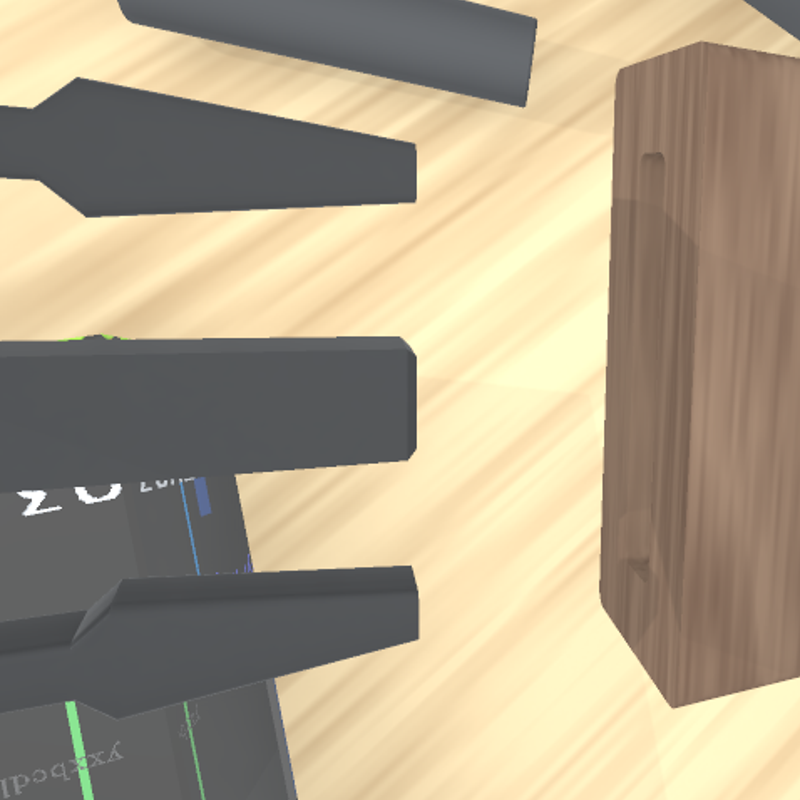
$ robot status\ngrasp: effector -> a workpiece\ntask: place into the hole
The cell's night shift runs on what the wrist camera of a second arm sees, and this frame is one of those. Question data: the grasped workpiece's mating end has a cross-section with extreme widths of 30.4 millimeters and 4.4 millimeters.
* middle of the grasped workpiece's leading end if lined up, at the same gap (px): (400, 380)
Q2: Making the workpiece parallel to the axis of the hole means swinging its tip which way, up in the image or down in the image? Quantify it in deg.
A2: 0°
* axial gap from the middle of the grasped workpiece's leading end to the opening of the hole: 16.1 mm
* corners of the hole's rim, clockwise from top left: (640, 153), (665, 152), (647, 587), (625, 559)
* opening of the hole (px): (644, 371)
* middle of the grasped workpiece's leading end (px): (413, 396)
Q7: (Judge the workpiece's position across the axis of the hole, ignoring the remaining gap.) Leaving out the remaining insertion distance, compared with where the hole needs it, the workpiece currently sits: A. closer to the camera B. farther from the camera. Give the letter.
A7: A
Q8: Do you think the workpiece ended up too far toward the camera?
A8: Yes
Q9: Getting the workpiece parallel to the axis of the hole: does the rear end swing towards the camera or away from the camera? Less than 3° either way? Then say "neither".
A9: neither
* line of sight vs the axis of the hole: 71°
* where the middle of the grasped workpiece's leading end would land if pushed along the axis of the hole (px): (684, 383)
